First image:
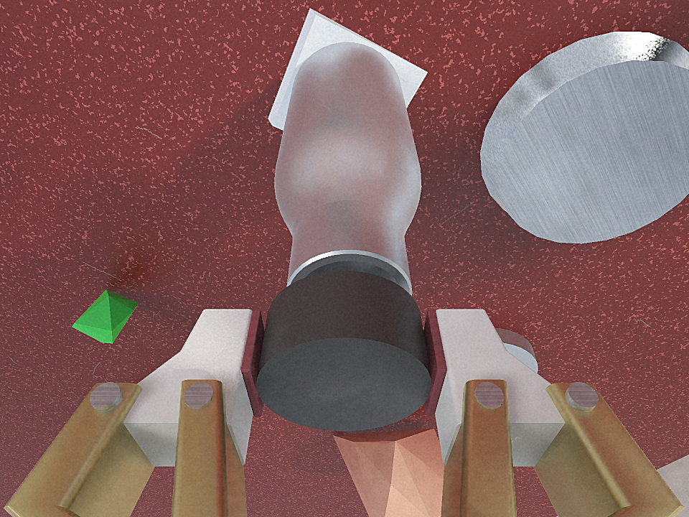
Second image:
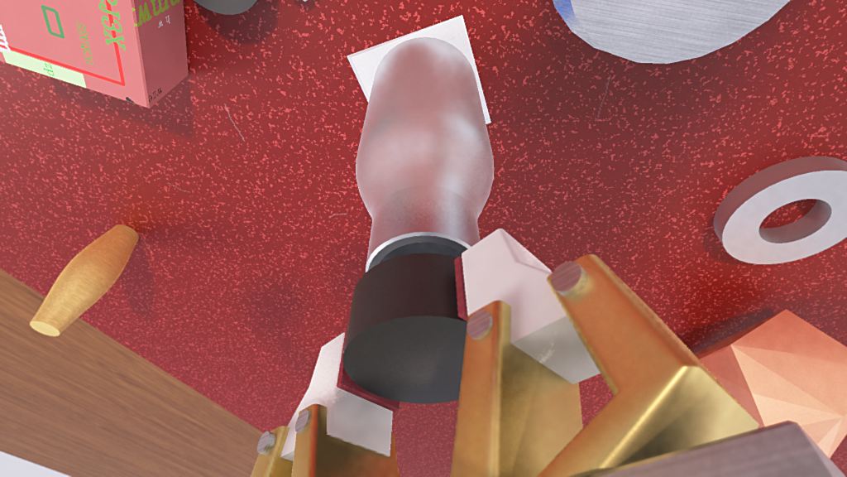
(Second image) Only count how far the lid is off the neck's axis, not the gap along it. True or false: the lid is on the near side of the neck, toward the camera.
False

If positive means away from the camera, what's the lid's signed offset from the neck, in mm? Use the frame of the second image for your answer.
+1.6 mm

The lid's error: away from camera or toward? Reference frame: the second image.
Away from the camera.
